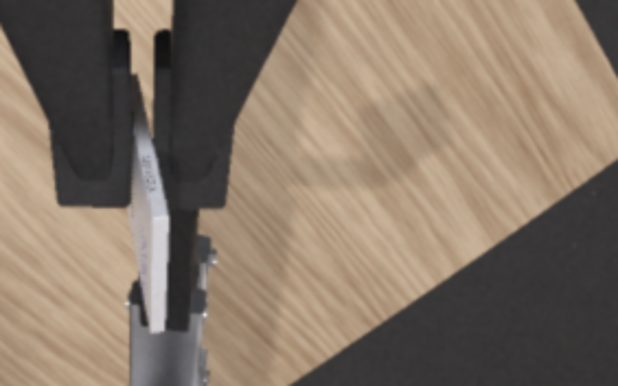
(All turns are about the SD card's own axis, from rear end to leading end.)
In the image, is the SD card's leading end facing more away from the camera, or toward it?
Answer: Away
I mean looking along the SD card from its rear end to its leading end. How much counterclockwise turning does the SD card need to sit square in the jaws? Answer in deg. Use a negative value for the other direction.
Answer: -10
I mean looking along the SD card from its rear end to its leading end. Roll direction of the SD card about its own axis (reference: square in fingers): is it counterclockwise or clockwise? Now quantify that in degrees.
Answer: 10° counterclockwise
